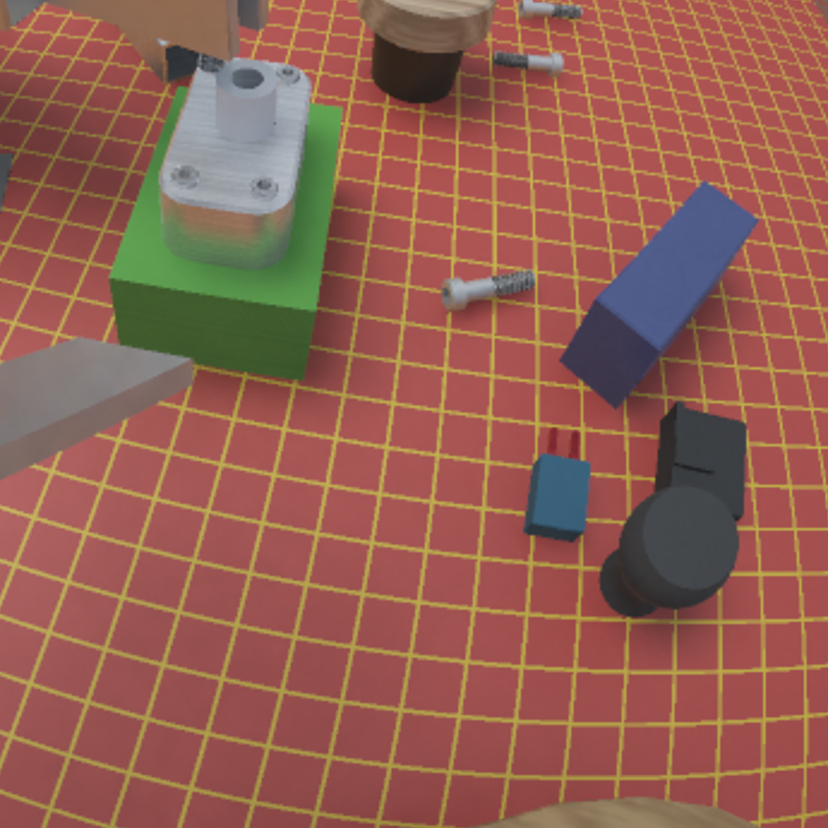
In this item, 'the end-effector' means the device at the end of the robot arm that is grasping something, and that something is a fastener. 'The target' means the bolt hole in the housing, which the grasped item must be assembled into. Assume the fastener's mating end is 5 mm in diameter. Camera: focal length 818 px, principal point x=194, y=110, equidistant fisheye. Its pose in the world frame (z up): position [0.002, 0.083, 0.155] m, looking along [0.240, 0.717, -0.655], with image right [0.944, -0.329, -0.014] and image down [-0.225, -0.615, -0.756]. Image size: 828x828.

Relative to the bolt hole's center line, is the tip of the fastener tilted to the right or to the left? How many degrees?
Hard to tell from this view: somewhere between 22.0 deg left and 7.0 deg right. A closer look or another angle would help.
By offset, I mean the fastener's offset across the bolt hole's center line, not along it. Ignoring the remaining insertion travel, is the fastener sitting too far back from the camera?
Yes.
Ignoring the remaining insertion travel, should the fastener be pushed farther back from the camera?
No.
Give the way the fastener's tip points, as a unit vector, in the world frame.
[-0.15, 0.09, -0.98]
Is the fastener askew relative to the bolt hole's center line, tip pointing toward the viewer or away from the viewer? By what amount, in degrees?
Unclear from this view: probably between 18.0 deg toward and 10.0 deg away. I'd look again from closer, or from another side.
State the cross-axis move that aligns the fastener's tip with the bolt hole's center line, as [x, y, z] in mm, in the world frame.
[5.9, -4.9, 0.0]
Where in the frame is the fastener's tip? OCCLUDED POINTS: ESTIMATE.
x=209, y=66
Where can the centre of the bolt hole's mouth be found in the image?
x=247, y=78
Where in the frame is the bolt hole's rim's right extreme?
x=263, y=78
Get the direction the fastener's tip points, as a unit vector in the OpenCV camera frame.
[-0.16, 0.73, 0.67]
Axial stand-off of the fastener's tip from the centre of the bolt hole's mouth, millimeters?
1 mm
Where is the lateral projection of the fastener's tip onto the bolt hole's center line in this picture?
x=247, y=74
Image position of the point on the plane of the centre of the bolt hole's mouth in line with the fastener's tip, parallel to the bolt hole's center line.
x=209, y=70
